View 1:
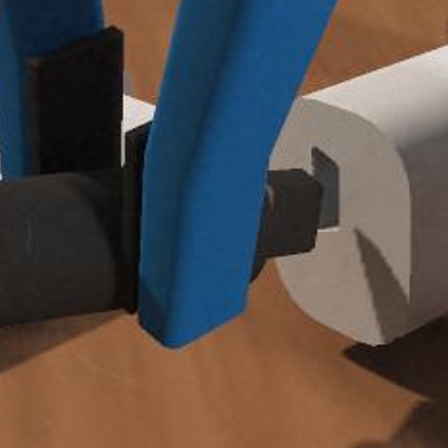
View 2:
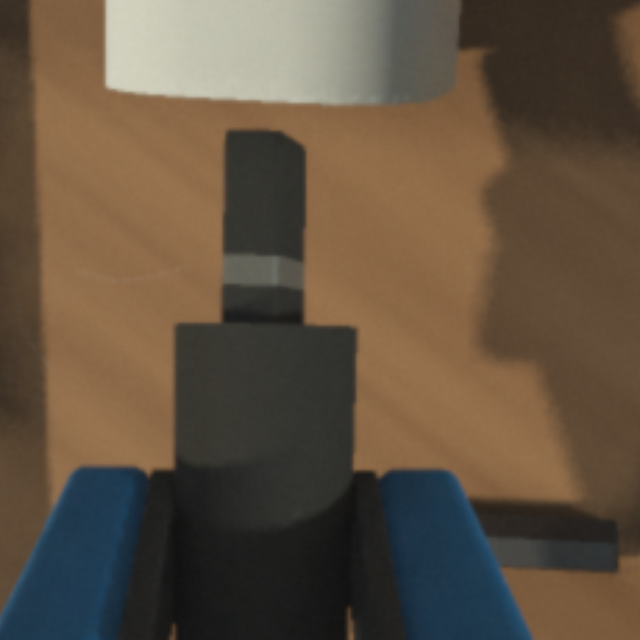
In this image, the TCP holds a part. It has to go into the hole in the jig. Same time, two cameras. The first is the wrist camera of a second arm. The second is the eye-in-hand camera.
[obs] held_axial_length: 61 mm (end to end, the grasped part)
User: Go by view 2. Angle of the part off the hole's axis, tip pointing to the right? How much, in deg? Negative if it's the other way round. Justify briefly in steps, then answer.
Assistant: Tip at (269, 139)
30 mm back along its center line: (264, 469)
If it were straight, that would be at (259, 448)
The difference has a component of 5.3 px to the right
At about 10.72 px/mm, that's 5.3 / 10.72 = 0.5 mm
Its tail end leans asin(0.5 / 30) = 1° that way, so its tip points to the left
Answer: -1
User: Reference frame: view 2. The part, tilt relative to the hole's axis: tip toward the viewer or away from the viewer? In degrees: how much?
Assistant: away, 16°
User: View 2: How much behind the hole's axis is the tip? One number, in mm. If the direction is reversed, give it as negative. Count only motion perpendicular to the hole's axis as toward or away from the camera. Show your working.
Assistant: View 2: tip at (269, 139), hole at (255, 87)
View 1: tip at (307, 214), hole at (325, 192)
Let g be the gap along the axis, d the offset away from view 2's camera, and s the offset to the right in view 2
s ≈ 1.5 mm
In view 2 it looks 4.8 mm out along the axis: 1.0 g - 0.07 d = 4.8
In view 1 it looks 1.8 mm across the axis (down is positive): 0.68 d + 0.73 s = 1.8
Solving: g = 4.9 mm, d = 1.0 mm
Answer: +1.0
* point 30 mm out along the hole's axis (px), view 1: (166, 258)
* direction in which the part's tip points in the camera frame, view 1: [0.66, -0.07, 0.75]
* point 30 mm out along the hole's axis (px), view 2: (245, 403)
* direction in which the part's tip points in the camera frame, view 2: [0.02, -0.99, 0.11]
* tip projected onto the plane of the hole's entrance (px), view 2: (271, 86)
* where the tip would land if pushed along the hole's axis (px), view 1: (331, 204)
